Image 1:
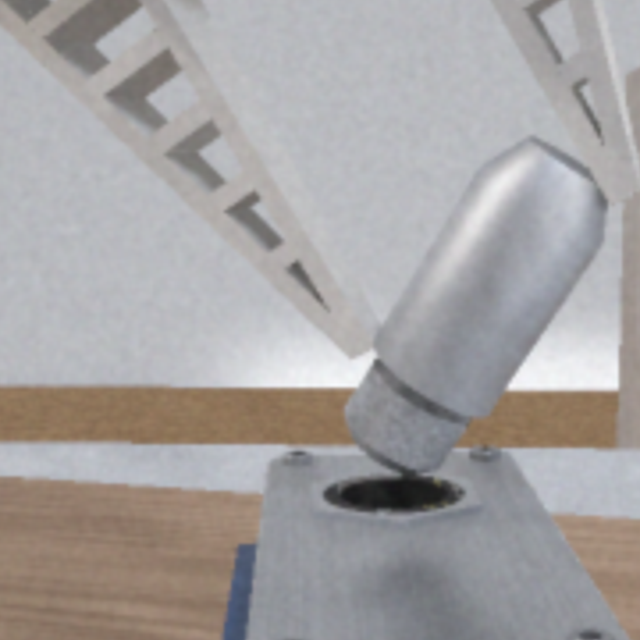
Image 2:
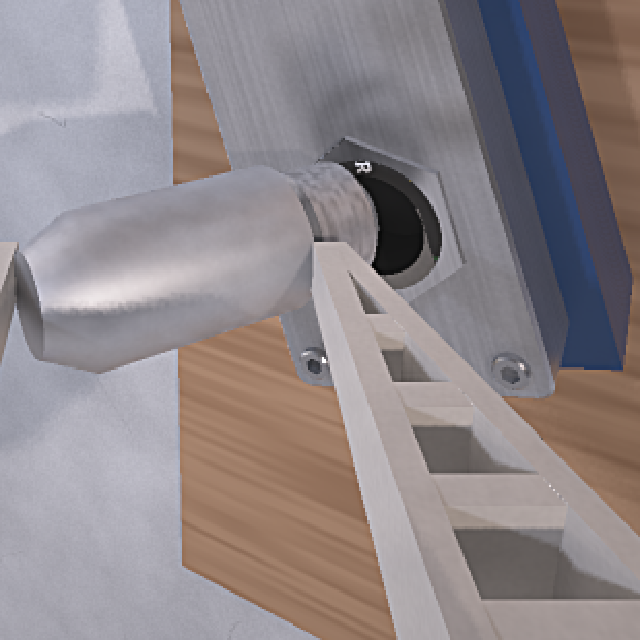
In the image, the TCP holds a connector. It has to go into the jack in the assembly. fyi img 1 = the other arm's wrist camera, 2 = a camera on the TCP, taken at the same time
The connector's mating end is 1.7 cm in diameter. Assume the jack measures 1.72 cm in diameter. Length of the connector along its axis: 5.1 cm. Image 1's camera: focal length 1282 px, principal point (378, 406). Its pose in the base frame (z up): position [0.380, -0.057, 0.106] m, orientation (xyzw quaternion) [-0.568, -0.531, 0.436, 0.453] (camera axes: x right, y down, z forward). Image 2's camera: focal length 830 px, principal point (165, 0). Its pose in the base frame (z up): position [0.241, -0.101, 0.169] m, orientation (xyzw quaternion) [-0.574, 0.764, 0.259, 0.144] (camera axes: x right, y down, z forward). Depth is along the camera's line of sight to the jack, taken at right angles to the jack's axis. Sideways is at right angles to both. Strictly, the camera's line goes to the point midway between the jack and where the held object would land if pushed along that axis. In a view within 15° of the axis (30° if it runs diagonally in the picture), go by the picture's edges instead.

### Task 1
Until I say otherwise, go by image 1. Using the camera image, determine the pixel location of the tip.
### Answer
(384, 449)
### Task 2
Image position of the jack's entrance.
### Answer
(393, 493)
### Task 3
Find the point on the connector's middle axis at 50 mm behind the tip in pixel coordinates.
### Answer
(566, 165)
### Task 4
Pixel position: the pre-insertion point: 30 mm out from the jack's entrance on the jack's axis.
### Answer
(391, 303)
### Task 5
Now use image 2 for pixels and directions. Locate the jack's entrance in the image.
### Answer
(370, 225)
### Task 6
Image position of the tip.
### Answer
(352, 214)
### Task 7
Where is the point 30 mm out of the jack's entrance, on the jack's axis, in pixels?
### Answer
(299, 329)
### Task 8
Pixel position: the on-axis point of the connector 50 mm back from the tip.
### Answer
(32, 303)
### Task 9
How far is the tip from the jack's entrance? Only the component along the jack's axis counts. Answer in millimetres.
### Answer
8.6 mm
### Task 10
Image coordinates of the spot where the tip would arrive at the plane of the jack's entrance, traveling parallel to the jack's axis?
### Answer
(369, 190)
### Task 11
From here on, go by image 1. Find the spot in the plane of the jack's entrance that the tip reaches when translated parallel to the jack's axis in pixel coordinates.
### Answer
(385, 504)
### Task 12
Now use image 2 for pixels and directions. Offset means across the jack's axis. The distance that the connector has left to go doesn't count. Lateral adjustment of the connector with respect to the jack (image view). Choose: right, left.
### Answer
Right
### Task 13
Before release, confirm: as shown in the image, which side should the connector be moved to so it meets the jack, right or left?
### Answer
Right
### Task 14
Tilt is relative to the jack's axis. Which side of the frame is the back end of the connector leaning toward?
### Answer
Left
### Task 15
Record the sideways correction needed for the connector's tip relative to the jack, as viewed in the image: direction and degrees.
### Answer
Left, 29°
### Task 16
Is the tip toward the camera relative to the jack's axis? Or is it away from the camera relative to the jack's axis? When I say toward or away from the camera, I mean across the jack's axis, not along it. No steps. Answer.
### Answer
Toward
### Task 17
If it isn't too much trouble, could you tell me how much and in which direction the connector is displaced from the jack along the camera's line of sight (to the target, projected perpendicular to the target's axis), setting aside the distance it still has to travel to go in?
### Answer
5.3 mm toward the camera
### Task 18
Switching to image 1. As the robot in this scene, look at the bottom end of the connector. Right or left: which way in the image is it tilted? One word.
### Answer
left
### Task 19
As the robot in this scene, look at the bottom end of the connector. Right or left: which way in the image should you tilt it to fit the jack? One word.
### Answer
right
